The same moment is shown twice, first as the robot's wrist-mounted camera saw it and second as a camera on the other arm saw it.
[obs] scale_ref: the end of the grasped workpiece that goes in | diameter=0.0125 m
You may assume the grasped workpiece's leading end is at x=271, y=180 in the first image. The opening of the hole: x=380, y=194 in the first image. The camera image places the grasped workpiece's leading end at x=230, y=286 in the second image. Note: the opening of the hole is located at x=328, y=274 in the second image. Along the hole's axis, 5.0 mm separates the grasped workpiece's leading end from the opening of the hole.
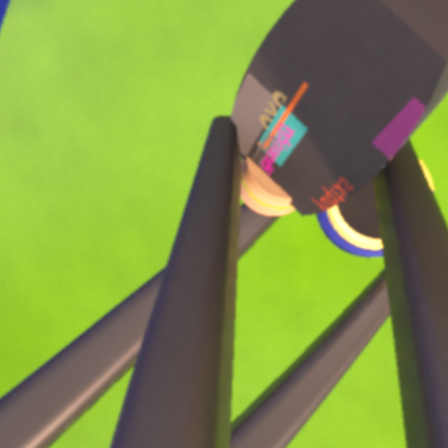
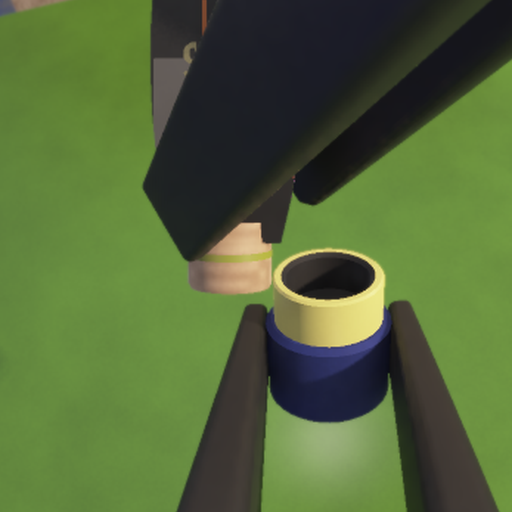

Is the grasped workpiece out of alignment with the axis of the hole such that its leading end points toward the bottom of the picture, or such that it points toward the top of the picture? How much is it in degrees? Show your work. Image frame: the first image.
Leading end at x=271, y=180
50 mm back along its center line: x=371, y=47
If it were straight, that would be at x=260, y=141
The difference has a component of 97.3 px toward the top of the picture
At about 8.6 px/mm, that's 97.3 / 8.6 = 11.3 mm
Its back end leans asin(11.3 / 50) = 13° that way, so its leading end points toward the bottom of the picture
So: Down, 13°

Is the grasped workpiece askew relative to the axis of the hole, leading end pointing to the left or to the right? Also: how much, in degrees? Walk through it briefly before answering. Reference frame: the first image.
Leading end at x=271, y=180
50 mm back along its center line: x=371, y=47
If it were straight, that would be at x=260, y=141
The difference has a component of 114.0 px to the right
At about 8.74 px/mm, that's 114.0 / 8.74 = 13.0 mm
Its back end leans asin(13.0 / 50) = 15° that way, so its leading end points to the left
So: Left, 15°

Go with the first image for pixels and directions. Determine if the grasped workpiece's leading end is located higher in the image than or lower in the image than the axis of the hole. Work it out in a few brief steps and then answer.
Leading end at x=271, y=180, hole at x=380, y=194
Gap along the axis ≈ 5.0 mm
Pushed straight in, it lands at x=271, y=183
Its miss has a component of 13.3 px toward the top of the picture
Scale that way ≈ 5.77 px/mm
Offset = 13.3 / 5.77 = 2.3 mm
So: Higher

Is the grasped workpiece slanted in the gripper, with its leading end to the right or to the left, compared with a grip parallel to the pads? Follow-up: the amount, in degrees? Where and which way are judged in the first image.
Left, 15°
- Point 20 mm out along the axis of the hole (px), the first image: x=393, y=184
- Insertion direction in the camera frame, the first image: [0.07, 0.27, 0.96]
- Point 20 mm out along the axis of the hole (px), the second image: x=326, y=162
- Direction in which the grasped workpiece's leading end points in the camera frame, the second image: [0.00, 1.00, 0.08]
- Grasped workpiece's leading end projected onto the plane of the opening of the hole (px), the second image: x=232, y=313

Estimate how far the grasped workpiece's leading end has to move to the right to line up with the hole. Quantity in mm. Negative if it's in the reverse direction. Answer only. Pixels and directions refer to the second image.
15.6

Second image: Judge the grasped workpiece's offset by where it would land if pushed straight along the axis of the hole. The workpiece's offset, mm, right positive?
-15.6 mm

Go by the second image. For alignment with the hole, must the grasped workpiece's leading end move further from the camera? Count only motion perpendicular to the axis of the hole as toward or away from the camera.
Yes

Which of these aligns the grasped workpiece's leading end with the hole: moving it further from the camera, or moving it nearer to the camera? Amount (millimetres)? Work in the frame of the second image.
Further, 10.6 mm
